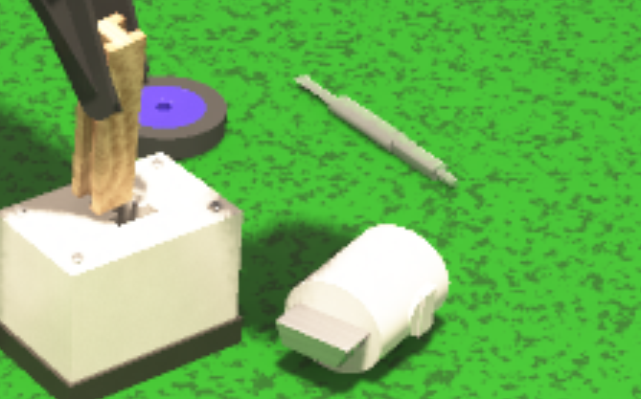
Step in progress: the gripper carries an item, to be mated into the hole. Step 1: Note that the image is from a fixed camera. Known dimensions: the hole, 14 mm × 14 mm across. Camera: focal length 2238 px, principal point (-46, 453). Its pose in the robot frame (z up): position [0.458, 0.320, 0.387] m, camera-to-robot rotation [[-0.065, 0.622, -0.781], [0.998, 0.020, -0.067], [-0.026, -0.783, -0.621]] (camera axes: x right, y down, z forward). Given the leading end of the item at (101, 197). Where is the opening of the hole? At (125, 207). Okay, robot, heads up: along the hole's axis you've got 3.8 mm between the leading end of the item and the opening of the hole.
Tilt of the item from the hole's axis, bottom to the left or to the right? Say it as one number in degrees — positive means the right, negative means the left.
-2.5
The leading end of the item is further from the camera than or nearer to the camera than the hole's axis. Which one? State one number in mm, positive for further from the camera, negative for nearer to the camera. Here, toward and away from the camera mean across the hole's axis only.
-1.3
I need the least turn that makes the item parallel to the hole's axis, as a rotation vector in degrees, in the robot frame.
[2, -8, 0]
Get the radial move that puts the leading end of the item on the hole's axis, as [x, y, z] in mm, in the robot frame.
[-1.2, 6.6, 0.0]
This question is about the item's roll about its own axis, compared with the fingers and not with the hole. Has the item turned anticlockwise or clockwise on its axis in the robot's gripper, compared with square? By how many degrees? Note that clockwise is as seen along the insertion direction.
Can't tell exactly from this view: probably between 47.0 degrees clockwise and 17.0 degrees clockwise. A closer look or another angle would help.
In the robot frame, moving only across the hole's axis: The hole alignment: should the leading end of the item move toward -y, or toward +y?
+y
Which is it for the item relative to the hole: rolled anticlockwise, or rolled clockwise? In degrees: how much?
Hard to tell from this view: probably between 16.0 degrees clockwise and 13.0 degrees anticlockwise. I'd look again from closer, or from another side.
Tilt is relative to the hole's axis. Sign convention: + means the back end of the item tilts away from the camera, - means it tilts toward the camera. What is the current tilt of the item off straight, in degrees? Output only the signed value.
-8.4
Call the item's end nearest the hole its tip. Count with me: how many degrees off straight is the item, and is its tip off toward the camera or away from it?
8.4 degrees, away from the camera.
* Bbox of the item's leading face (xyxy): [76, 181, 127, 213]
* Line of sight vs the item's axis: 49.7 degrees
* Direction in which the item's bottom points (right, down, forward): [-0.01, 0.68, 0.73]
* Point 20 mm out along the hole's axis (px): (126, 145)
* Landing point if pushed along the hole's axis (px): (101, 209)
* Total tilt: 8.8 degrees
